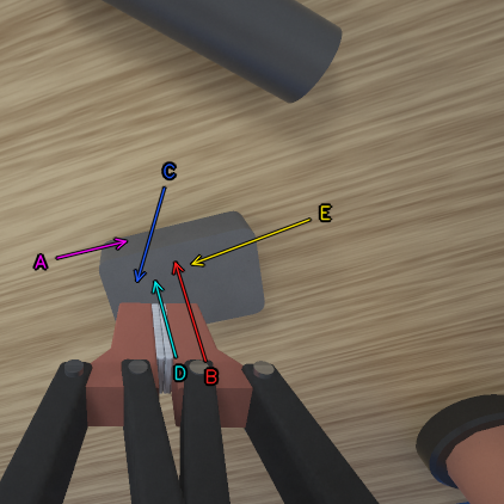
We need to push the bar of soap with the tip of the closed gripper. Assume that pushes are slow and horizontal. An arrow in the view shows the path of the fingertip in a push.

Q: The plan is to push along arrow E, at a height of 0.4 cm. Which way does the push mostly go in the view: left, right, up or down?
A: left

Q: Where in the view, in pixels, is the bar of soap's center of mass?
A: [180, 276]

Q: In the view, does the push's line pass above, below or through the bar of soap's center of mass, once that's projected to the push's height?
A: Through it

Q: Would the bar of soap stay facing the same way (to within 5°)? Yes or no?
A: Yes
